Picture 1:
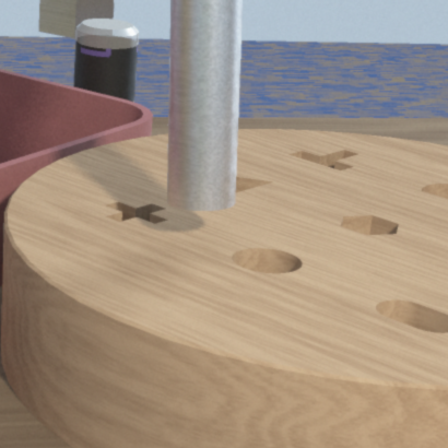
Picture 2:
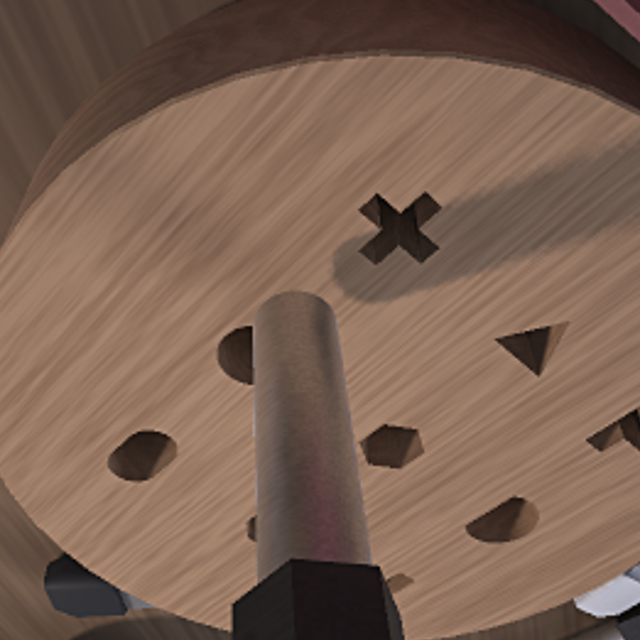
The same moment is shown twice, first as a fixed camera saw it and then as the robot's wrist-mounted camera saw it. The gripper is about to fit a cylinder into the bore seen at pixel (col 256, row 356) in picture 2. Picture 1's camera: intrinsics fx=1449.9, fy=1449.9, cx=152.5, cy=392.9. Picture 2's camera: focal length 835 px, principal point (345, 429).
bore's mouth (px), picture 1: (267, 260)
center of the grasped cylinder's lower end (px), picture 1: (201, 201)
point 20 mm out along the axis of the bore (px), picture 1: (277, 167)
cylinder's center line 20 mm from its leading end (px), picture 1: (203, 106)
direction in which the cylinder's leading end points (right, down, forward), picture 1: [-0.01, 0.92, 0.38]
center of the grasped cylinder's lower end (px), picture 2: (295, 326)
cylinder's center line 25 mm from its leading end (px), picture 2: (303, 425)
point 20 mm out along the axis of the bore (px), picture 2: (251, 432)
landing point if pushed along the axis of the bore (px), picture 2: (295, 294)
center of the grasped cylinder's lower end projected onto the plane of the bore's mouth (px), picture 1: (197, 243)
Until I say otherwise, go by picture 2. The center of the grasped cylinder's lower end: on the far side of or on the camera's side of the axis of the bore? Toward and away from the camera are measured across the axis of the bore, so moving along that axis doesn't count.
camera's side
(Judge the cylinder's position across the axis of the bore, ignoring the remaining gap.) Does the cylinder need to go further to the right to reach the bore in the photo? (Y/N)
N
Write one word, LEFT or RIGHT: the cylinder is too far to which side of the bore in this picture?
RIGHT
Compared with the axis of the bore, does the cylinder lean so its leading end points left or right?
left
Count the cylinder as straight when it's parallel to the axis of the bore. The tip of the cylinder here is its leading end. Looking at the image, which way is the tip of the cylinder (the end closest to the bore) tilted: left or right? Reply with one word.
left
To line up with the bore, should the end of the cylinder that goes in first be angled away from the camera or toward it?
toward
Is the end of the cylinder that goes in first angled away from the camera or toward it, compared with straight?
away
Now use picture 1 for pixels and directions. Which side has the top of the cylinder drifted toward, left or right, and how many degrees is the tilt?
Left, 3.4°
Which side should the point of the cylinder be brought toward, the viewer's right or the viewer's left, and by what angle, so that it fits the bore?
The viewer's left, 3.4°
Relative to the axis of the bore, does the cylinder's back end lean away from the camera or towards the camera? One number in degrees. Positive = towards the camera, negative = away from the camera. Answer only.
-3.0
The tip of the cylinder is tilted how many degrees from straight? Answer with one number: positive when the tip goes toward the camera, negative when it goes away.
+3.0°
